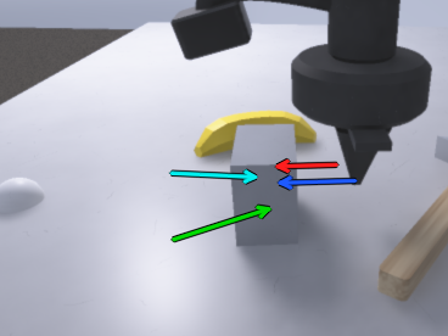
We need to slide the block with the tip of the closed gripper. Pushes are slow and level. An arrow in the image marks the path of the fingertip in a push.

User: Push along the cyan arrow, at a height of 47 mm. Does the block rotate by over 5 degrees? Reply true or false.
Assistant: true
